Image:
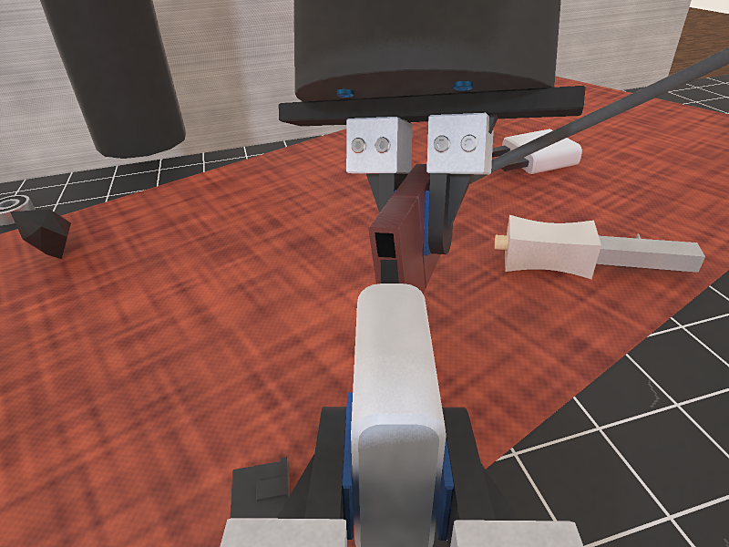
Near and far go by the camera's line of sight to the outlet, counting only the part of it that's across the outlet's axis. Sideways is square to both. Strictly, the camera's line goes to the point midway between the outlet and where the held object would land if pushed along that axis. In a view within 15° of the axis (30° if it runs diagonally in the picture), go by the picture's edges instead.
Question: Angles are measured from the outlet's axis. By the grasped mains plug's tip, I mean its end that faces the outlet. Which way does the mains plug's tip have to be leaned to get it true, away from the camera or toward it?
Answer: Toward

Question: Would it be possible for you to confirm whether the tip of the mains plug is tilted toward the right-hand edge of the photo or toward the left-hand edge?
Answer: It is tilted toward the left-hand edge.

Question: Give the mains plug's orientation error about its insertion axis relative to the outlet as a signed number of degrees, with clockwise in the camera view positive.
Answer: 7°

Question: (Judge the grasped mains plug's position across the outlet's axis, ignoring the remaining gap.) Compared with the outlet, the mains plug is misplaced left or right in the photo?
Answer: Right

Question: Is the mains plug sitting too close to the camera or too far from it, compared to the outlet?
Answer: Too close

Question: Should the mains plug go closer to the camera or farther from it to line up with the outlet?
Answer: Farther

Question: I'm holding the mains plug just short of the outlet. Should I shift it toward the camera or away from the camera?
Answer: I should shift it away from the camera.
